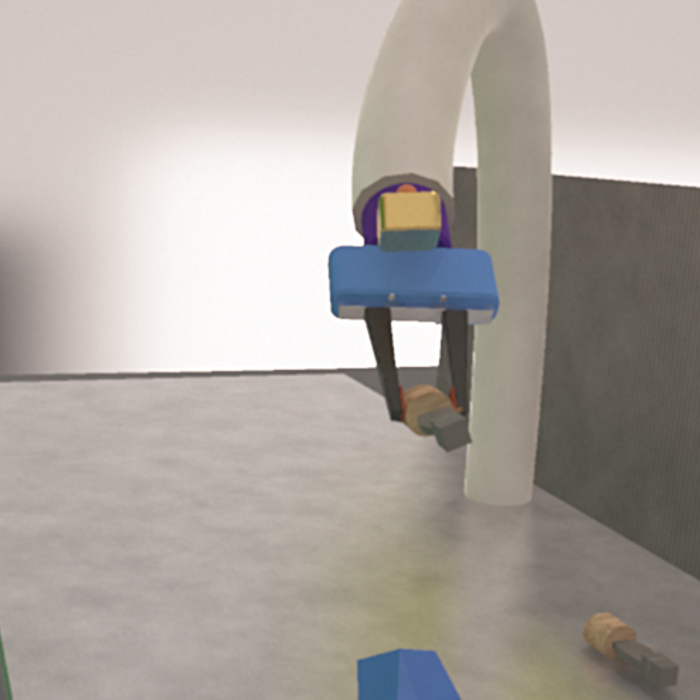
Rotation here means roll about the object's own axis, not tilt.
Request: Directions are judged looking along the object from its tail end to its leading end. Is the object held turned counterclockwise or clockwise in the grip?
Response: Clockwise
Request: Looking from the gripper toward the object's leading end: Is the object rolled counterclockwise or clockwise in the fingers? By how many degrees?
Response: Clockwise, 22°
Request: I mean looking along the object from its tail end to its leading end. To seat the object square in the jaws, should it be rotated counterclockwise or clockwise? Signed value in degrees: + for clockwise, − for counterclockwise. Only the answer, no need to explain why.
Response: -22
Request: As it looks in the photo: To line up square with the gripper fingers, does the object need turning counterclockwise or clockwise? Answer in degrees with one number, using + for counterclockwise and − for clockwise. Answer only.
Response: -22
